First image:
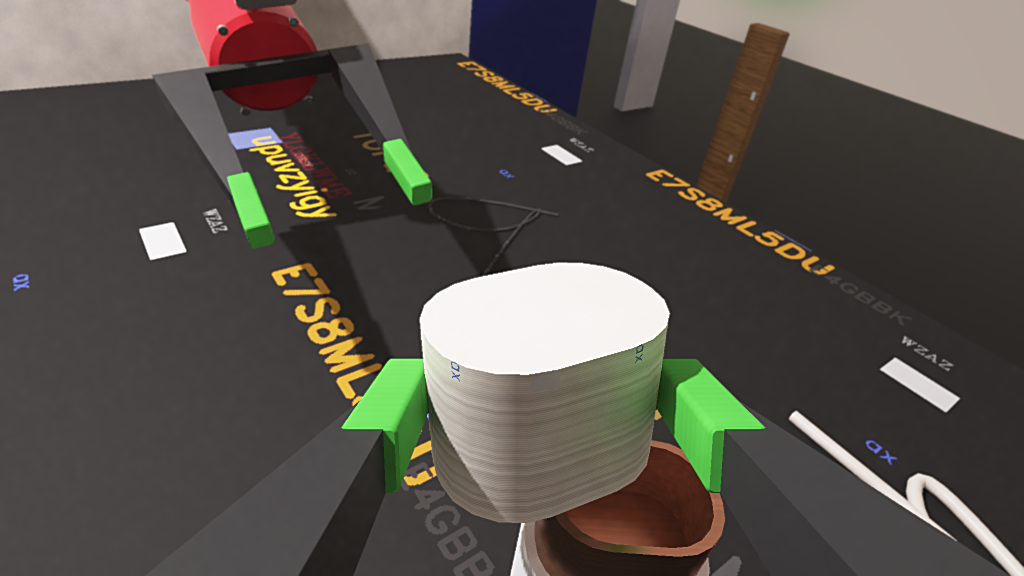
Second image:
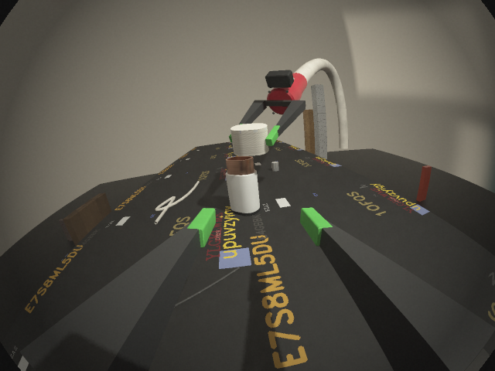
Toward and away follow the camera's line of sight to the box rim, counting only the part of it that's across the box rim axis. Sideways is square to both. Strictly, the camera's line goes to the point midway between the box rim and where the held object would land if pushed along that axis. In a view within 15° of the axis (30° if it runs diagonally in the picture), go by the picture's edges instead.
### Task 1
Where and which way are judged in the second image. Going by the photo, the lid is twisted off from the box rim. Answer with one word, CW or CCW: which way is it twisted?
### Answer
CCW
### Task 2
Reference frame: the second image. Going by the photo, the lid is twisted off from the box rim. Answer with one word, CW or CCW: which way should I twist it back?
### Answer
CW
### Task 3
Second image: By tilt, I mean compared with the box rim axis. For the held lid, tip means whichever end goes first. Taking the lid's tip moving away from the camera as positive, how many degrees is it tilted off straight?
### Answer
12°
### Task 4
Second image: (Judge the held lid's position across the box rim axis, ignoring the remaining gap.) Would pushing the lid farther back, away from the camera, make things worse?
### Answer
No
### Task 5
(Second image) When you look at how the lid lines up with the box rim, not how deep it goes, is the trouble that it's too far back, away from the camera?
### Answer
No
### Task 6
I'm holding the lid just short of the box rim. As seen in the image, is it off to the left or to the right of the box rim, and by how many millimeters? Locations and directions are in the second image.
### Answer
To the right, 18 mm
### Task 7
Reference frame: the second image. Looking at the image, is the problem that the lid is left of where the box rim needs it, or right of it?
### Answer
It's right of it.
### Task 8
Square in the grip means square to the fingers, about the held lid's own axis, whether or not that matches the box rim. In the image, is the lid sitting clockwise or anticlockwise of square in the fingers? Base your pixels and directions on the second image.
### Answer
anticlockwise
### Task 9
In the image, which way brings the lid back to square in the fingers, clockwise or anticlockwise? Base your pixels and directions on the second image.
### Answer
clockwise
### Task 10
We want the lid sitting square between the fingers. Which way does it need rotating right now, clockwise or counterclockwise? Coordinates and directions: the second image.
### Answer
It needs rotating clockwise, by 25°.
